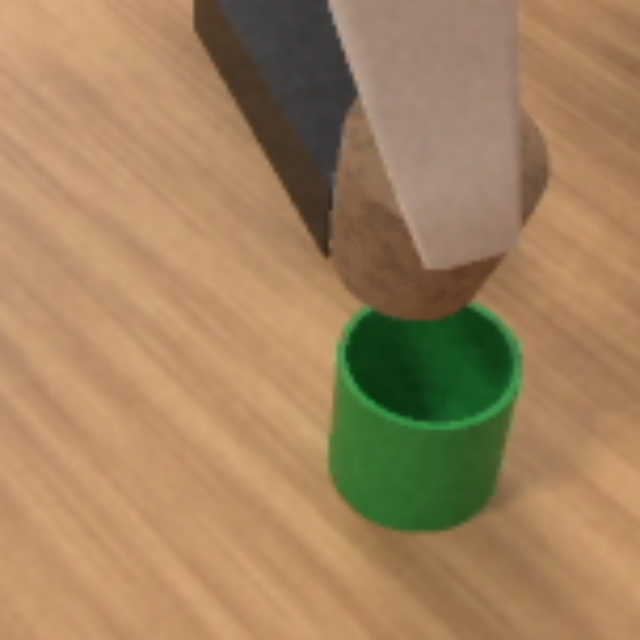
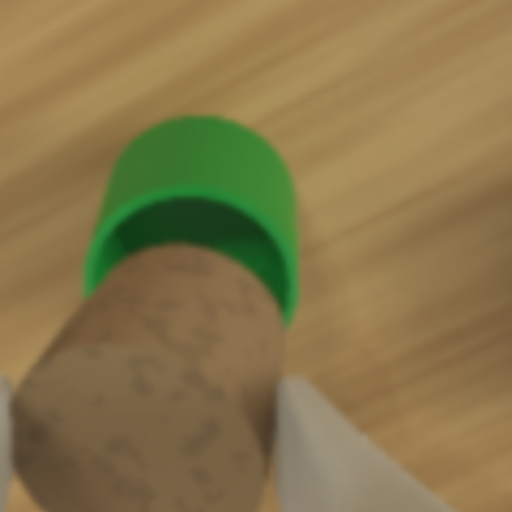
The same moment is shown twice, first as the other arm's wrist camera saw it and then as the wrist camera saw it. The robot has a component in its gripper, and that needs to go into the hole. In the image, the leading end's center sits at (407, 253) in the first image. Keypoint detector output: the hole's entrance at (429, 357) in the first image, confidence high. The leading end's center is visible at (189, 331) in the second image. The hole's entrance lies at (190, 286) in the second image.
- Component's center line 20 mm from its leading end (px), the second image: (140, 439)
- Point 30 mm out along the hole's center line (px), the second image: (175, 411)
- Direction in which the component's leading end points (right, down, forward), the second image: [0.25, -0.46, 0.85]
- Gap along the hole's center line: 21 mm
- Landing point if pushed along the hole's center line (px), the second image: (199, 249)
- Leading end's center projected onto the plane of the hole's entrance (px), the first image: (394, 355)

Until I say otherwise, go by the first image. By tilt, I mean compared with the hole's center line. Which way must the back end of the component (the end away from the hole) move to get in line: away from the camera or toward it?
Away from the camera

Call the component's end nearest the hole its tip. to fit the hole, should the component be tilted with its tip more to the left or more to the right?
right

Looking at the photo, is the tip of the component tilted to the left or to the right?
To the left.
